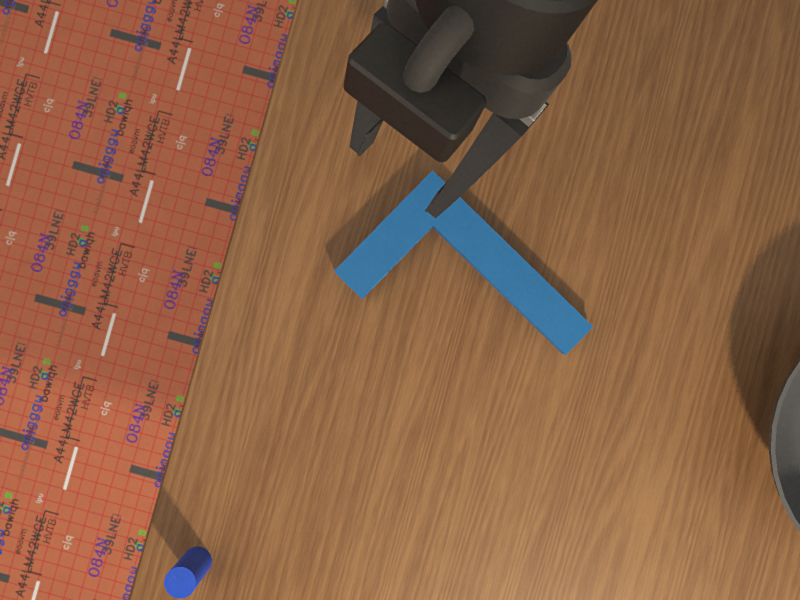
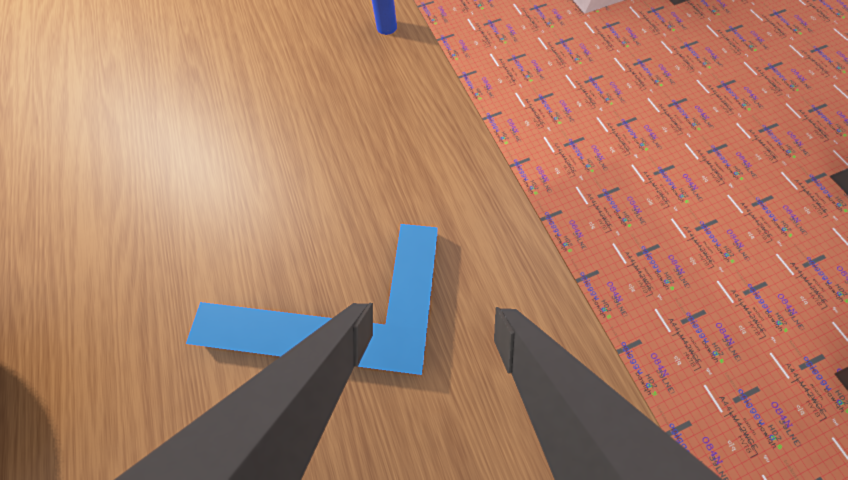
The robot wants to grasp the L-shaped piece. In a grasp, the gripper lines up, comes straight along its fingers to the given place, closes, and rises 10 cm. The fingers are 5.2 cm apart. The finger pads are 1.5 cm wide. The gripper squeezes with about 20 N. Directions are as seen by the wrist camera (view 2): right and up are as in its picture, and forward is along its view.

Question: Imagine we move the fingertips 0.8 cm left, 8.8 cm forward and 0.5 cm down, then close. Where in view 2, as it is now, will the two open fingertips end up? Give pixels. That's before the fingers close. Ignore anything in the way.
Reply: (382, 294) and (454, 296)

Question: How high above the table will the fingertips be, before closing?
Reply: 0.7 cm

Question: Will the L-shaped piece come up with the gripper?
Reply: Yes.

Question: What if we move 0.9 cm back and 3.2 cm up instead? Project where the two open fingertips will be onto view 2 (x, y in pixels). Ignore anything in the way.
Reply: (369, 244) and (499, 247)

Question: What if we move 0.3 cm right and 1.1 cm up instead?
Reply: (379, 293) and (501, 298)

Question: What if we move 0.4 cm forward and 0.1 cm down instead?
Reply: (374, 318) and (492, 322)
